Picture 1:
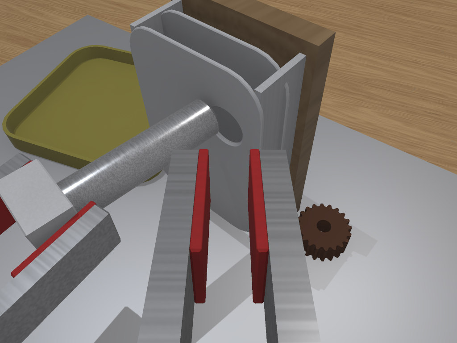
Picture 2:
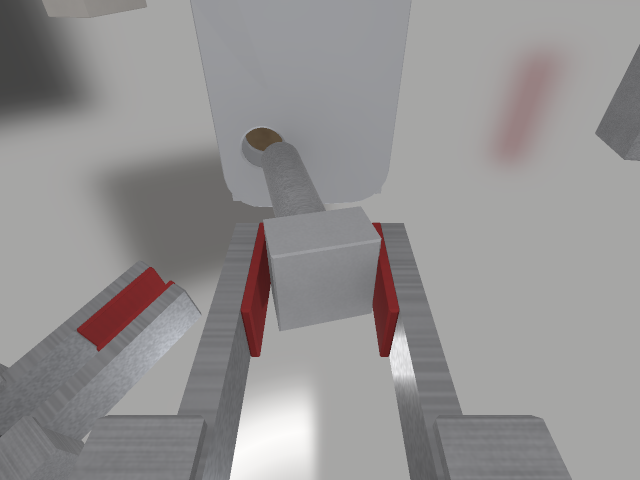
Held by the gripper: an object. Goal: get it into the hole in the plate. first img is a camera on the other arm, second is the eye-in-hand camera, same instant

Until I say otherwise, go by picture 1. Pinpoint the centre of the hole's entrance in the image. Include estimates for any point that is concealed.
(224, 126)

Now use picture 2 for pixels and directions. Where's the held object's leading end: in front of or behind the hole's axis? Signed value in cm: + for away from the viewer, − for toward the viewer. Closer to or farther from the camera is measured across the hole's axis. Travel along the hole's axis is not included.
0.3

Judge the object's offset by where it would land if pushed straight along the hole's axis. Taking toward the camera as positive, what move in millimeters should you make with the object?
3 mm

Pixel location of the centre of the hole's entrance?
(263, 149)

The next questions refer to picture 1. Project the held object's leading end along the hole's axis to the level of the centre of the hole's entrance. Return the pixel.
(212, 112)

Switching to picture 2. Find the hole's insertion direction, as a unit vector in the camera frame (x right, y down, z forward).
[-0.10, -0.62, 0.78]

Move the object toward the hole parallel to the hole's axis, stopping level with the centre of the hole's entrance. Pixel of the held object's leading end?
(280, 156)

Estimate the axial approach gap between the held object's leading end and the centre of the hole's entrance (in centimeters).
0.2

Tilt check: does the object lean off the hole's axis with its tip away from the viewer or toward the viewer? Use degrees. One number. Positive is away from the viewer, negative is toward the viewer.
2

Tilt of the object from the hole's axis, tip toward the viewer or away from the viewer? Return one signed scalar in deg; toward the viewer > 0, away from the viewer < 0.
-2

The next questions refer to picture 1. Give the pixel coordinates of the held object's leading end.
(208, 115)

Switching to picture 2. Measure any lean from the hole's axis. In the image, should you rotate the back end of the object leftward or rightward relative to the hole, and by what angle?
Leftward, 8°

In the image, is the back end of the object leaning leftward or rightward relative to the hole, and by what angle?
Rightward, 8°

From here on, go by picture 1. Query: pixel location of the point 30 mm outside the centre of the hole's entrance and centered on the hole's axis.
(172, 170)

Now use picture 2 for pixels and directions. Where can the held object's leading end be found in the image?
(280, 159)

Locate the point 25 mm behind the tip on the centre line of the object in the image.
(290, 187)

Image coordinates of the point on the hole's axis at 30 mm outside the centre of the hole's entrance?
(260, 184)
